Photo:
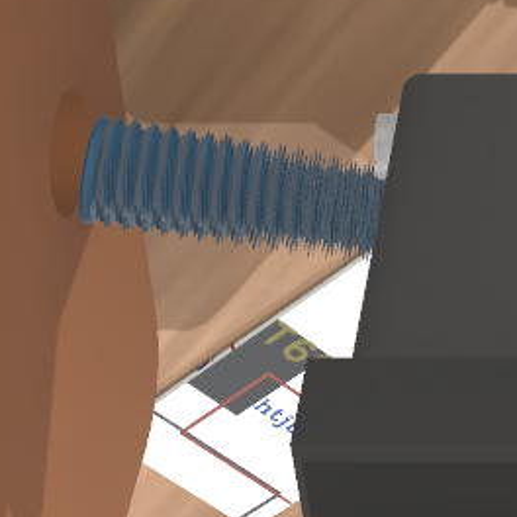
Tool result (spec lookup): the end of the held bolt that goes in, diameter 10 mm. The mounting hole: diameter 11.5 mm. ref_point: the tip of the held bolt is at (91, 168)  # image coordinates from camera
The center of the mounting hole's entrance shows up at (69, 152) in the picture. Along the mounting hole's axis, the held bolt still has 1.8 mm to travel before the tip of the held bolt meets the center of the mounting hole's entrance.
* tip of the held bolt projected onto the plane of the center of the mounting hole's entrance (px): (70, 167)
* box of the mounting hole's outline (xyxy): [49, 86, 88, 217]
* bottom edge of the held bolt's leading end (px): (82, 222)
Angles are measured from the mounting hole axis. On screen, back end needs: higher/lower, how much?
Higher, 6°
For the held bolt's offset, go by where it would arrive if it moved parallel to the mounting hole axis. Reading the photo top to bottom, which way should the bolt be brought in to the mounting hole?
Toward the top
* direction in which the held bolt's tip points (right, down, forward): [-0.98, -0.16, -0.14]
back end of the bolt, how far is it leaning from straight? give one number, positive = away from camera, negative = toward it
+6°
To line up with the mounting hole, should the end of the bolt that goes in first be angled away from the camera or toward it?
away
